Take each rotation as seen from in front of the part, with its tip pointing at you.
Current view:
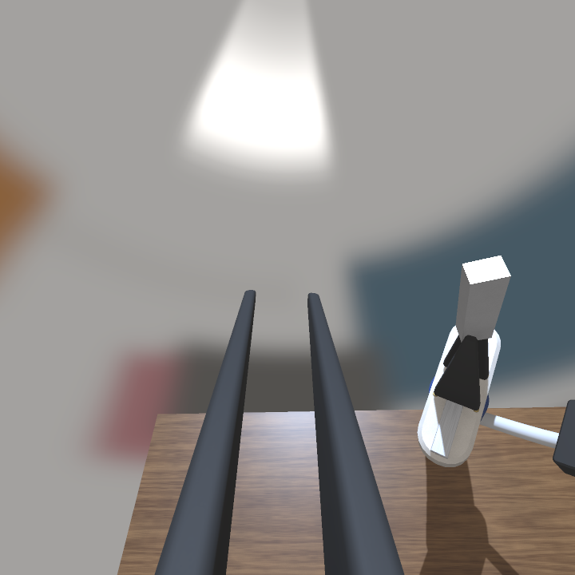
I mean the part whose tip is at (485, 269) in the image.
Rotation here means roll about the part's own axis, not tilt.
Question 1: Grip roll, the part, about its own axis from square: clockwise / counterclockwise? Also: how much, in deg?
31° counterclockwise
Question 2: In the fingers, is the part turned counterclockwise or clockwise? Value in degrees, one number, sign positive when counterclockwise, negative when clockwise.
31
